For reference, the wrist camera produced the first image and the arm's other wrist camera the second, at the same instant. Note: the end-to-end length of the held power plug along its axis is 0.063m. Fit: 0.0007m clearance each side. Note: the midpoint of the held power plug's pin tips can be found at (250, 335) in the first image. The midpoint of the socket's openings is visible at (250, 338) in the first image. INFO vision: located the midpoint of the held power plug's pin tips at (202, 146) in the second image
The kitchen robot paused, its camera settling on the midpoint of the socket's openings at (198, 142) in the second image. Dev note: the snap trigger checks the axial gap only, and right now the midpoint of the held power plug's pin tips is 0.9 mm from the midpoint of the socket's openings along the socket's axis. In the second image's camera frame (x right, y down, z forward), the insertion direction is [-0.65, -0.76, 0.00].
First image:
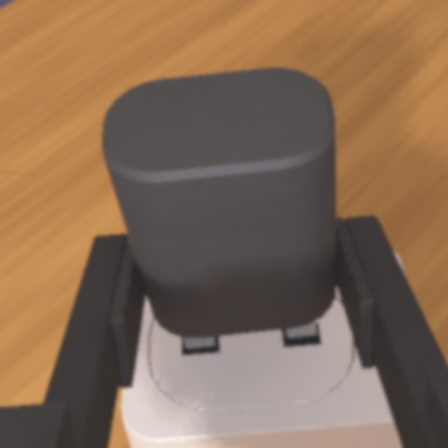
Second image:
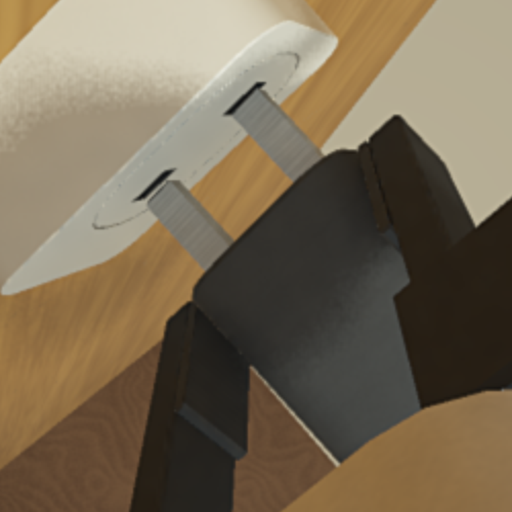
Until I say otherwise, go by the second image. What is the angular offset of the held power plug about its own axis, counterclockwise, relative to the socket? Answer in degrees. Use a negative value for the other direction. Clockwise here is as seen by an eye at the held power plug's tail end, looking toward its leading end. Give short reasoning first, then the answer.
Across its leading end, its midline runs from (149, 203) to (258, 87)
Matched to the socket, that would run from (149, 203) to (258, 87)
So it's rolled about 0°
So: 0
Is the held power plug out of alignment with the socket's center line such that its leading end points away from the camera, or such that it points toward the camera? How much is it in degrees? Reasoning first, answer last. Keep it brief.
If it were straight, the held power plug would be seen about 79° from end-on
It's seen about 75° from end-on
Its tail end leans 79 - 75 = 4° toward the camera, so its leading end points away from the camera
So: away, 4°
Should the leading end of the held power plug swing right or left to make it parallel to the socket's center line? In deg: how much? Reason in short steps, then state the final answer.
Leading end at (202, 146)
50 mm back along its center line: (401, 363)
If it were straight, that would be at (394, 367)
The difference has a component of 8.5 px right
At about 5.92 px/mm, that's 8.5 / 5.92 = 1.4 mm
Its tail end leans asin(1.4 / 50) = 2° that way, so its leading end points left
So: right, 2°
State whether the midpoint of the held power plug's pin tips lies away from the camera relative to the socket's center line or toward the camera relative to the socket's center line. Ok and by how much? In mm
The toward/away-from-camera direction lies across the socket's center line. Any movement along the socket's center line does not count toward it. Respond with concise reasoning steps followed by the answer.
The second image: leading end at (202, 146), socket at (198, 142)
The first image: leading end at (250, 335), socket at (250, 338)
Let g be the gap along the axis, d the offset away from the second image's camera, and s the offset to the right in the second image
s ≈ 0.1 mm
In the second image it looks 1.0 mm out along the axis: 0.98 g + 0.2 d = 1.0
In the first image it looks 0.8 mm out along the axis: 0.6 g + 0.77 d + 0.21 s = 0.8
Solving: g = 1.0 mm, d = 0.3 mm
So: away, 0.3 mm
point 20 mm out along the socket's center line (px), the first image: (246, 278)
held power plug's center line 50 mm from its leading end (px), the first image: (225, 172)
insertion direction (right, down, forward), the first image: [0.02, 0.66, 0.75]
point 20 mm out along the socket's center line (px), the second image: (275, 231)
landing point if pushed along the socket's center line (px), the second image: (199, 142)
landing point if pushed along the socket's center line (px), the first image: (250, 337)
